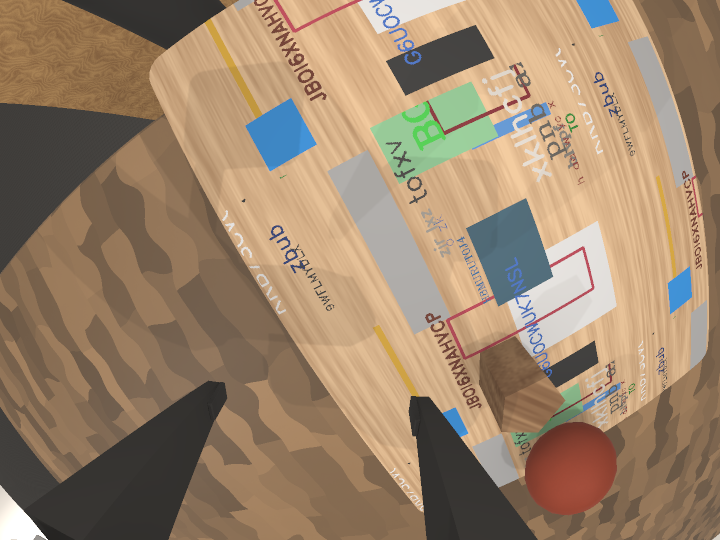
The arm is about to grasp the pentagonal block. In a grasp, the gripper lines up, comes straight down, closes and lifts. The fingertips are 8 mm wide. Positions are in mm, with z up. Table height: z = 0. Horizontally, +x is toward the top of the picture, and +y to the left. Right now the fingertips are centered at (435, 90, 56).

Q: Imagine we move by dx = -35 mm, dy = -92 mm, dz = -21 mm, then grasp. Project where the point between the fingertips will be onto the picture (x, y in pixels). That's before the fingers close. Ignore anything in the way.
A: (519, 424)

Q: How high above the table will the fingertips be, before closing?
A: 35 mm

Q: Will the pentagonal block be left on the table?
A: No.
